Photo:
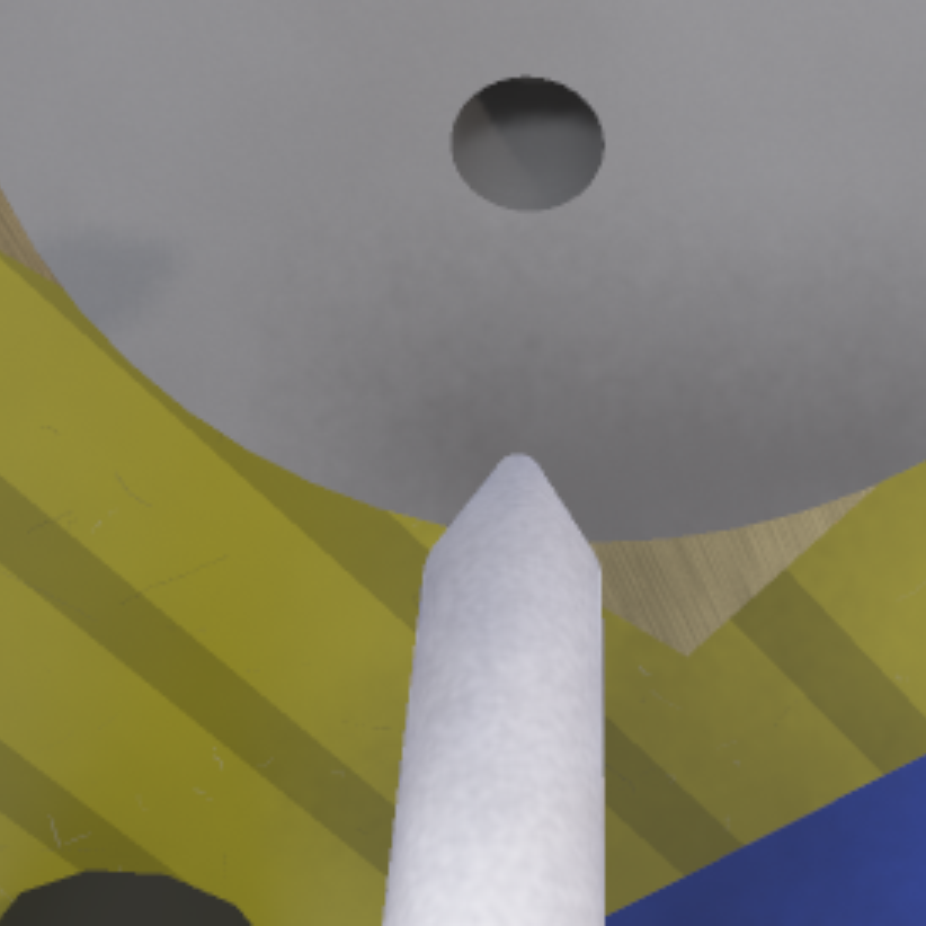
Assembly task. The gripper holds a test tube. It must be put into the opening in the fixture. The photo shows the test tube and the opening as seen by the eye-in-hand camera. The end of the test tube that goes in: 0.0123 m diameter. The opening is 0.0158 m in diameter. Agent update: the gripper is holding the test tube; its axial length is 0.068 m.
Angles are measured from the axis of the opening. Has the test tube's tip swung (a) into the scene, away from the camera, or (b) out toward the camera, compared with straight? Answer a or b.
b
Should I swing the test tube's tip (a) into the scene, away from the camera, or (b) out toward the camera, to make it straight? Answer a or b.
a
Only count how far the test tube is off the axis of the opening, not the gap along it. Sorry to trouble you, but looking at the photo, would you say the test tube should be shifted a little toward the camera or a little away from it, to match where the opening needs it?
away
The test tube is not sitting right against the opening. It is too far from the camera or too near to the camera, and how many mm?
Too near to the camera, by 1.1 mm.
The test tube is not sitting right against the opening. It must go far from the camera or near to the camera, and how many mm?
Far from the camera, by 1.1 mm.
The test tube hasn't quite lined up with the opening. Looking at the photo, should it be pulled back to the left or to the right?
It should be pulled back to the left.
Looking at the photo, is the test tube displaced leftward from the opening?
No
